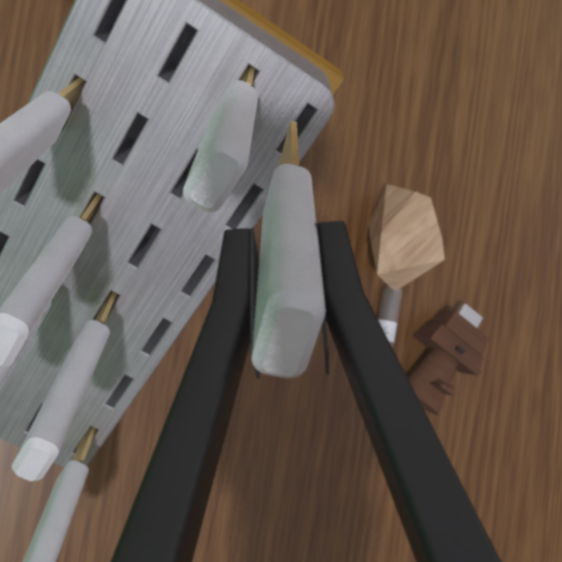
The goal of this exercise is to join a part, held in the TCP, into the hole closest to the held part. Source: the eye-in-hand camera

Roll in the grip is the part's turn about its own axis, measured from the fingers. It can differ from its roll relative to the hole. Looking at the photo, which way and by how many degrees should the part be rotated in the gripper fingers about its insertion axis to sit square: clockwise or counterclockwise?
counterclockwise, 19°
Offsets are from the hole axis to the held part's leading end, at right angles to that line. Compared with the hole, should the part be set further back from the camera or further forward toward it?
Further back
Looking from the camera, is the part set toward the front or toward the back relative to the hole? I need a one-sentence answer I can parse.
It is set toward the front.
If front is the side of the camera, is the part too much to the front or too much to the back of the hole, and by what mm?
Too much to the front, 2.8 mm.
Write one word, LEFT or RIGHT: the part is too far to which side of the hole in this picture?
LEFT
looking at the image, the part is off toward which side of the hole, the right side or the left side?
the left side
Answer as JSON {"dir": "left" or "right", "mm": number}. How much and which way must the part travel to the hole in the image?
{"dir": "right", "mm": 3.5}
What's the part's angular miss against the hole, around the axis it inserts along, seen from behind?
19 degrees counterclockwise
